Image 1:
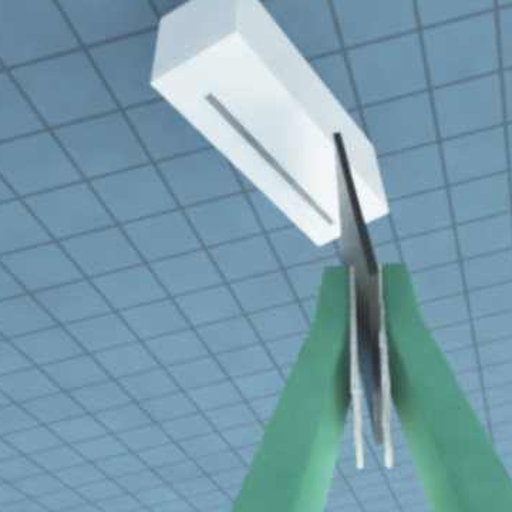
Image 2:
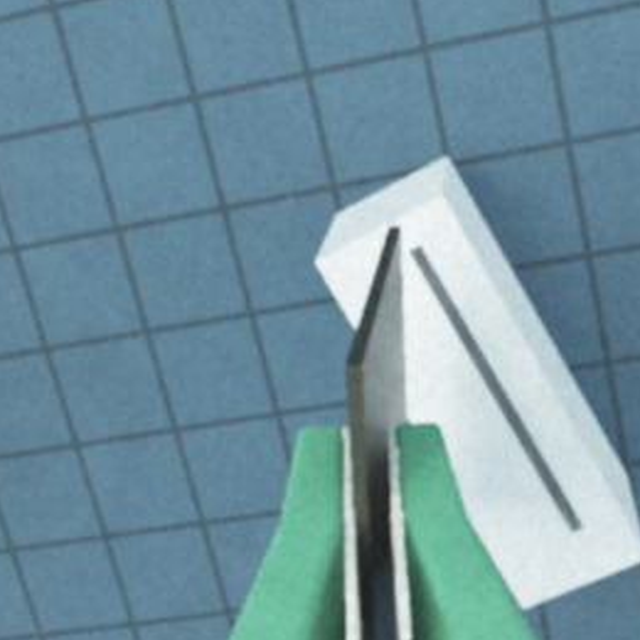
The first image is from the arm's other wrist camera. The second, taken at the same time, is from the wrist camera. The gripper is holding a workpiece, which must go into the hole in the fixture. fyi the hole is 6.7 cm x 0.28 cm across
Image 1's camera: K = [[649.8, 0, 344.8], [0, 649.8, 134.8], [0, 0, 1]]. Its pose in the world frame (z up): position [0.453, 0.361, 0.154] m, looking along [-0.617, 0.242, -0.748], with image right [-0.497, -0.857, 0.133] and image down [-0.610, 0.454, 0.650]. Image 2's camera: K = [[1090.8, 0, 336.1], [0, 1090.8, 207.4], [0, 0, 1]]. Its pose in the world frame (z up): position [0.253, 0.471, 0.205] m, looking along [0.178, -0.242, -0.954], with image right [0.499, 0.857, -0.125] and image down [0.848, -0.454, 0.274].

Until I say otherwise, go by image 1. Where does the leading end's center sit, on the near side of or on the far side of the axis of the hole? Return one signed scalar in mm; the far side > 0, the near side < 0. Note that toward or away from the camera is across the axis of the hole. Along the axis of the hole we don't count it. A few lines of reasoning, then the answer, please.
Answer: Image 1: leading end at [342, 223], hole at [276, 166]
Image 2: leading end at [400, 399], hole at [498, 393]
Let g be the gap along the axis, d the offset away from image 1's camera, and s the offset to the right in image 1
s ≈ 17.3 mm
In image 1 it looks 18.0 mm out along the axis: 0.69 g + 0.72 d - 0.05 s = 18.0
In image 2 it looks 0.8 mm out along the axis: 0.43 g - 0.9 d - 0.02 s = 0.8
Solving: g = 19.1 mm, d = 7.9 mm
Answer: 7.9
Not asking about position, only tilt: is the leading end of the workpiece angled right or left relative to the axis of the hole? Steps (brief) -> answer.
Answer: Leading end at [342, 223]
30 mm back along its center line: [362, 305]
If it were straight, that would be at [358, 311]
The difference has a component of 4.4 px right
At about 3.92 px/mm, that's 4.4 / 3.92 = 1.1 mm
Its back end leans asin(1.1 / 30) = 2° that way, so its leading end points left
Answer: left
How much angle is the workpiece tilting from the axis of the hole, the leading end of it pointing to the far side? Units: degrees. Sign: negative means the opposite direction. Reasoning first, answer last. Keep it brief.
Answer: If it were straight, the workpiece would be seen about 49° from end-on
It's seen about 45° from end-on
Its back end leans 49 - 45 = 4° to the near side, so its leading end points to the far side
Answer: 4
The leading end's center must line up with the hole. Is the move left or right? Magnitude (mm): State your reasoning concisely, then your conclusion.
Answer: Leading end at [342, 223], hole at [276, 166]
Gap along the axis ≈ 19.1 mm
Pushed straight in, it lands at [334, 177]
Its miss has a component of 56.5 px right
Scale that way ≈ 3.26 px/mm
Offset = 56.5 / 3.26 = 17.3 mm
Answer: left, 17.3 mm
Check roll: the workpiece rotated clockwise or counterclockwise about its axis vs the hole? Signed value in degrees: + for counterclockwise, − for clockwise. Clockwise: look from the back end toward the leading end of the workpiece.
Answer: -28
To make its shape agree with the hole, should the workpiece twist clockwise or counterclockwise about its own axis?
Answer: counterclockwise
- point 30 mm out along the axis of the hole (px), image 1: [282, 243]
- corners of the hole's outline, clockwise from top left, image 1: [203, 97], [211, 92], [336, 222], [329, 226]
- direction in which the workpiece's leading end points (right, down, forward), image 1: [-0.16, -0.58, 0.79]
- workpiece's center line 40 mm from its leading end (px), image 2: [372, 541]
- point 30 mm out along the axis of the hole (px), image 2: [501, 471]
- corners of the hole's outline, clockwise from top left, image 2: [408, 251], [421, 244], [584, 527], [571, 532]
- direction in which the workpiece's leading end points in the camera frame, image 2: [0.16, -0.35, 0.92]
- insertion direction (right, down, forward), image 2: [0.12, -0.27, 0.95]
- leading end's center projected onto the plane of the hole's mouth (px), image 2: [407, 355]
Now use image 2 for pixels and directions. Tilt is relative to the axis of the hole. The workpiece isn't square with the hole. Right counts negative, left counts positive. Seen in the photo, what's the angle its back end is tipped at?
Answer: 2°
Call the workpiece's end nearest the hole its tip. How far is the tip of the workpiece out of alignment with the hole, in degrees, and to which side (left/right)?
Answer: 2 degrees, right
